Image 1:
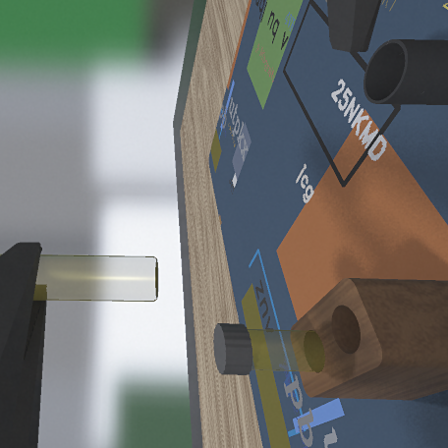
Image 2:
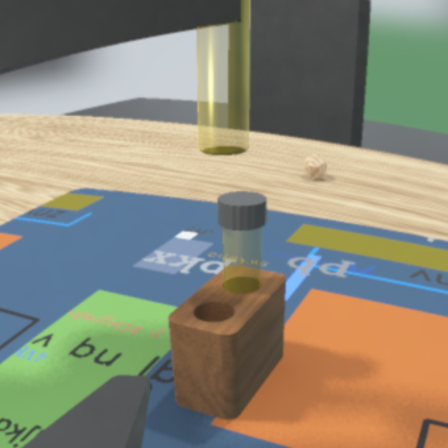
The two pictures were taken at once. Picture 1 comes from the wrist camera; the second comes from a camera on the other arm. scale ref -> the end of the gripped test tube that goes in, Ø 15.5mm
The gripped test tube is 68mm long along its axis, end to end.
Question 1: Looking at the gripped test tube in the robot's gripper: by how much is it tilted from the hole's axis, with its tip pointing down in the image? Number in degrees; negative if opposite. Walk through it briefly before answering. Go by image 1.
Tip at (156, 278)
30 mm back along its center line: (69, 277)
If it were straight, that would be at (69, 276)
The difference has a component of 1.0 px down in the image
At about 2.95 px/mm, that's 1.0 / 2.95 = 0.3 mm
Its tail end leans asin(0.3 / 30) = 1° that way, so its tip points up in the image
Final answer: -1
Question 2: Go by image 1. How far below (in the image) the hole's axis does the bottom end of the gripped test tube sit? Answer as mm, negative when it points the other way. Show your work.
Tip at (156, 278), hole at (345, 329)
Gap along the axis ≈ 65.8 mm
Pushed straight in, it lands at (349, 283)
Its miss has a component of 45.8 px up in the image
Scale that way ≈ 3.04 px/mm
Offset = 45.8 / 3.04 = 15.1 mm
Final answer: -15.1
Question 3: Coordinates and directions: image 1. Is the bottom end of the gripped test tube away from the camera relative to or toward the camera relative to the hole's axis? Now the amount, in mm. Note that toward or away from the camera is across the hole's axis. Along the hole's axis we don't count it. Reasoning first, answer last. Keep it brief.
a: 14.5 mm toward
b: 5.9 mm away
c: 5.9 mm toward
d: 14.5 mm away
Image 1: tip at (156, 278), hole at (345, 329)
Image 2: tip at (224, 150), hole at (214, 311)
Let g be the gap along the axis, d the offset away from image 1's camera, and s the offset downward in image 1
s ≈ -15.1 mm
In image 1 it looks 53.0 mm out along the axis: 0.86 g + 0.51 d + 0.03 s = 53.0
In image 2 it looks 4.3 mm across the axis (right is positive): 0.8 d - 0.6 s = 4.3
Solving: g = 65.7 mm, d = -5.9 mm
Final answer: c
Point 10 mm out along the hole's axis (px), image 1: (316, 328)
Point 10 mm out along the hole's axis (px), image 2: (213, 288)
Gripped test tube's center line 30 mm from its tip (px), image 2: (223, 54)
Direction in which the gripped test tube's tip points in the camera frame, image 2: [-0.02, 0.85, 0.53]
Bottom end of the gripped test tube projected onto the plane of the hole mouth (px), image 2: (227, 332)
